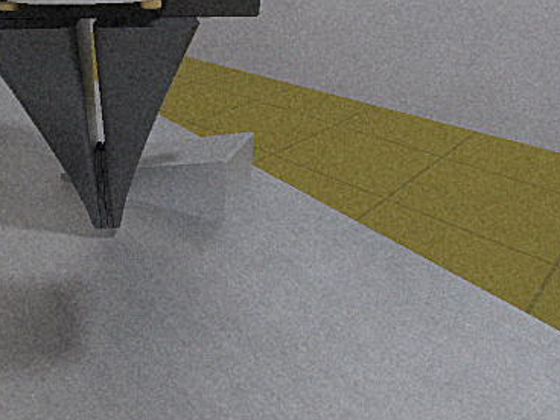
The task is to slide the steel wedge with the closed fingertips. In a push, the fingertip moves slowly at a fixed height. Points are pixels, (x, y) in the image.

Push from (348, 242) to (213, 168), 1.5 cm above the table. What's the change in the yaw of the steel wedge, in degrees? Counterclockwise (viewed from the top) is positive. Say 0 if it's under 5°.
0
